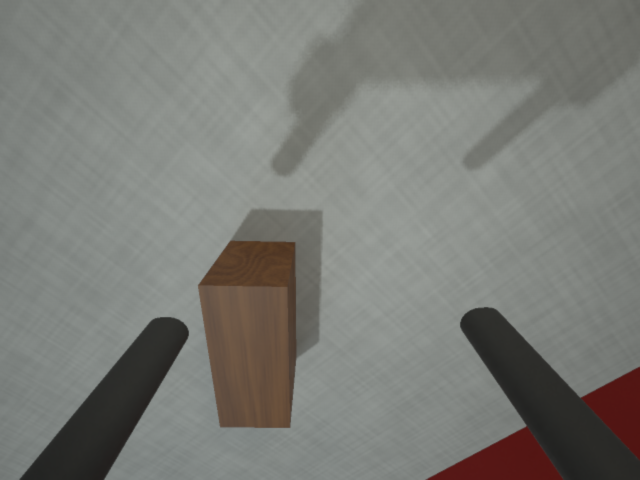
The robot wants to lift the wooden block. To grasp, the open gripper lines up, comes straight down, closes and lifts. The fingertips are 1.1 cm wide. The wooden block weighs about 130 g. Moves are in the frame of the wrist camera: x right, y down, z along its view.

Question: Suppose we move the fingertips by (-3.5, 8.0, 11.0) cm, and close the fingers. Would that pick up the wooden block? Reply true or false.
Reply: false

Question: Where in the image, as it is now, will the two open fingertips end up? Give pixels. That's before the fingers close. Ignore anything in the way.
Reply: (211, 393) and (334, 390)

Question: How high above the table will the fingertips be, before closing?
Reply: 2.1 cm

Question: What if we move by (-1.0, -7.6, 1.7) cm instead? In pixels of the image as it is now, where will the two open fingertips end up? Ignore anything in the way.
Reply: (183, 117) and (409, 110)
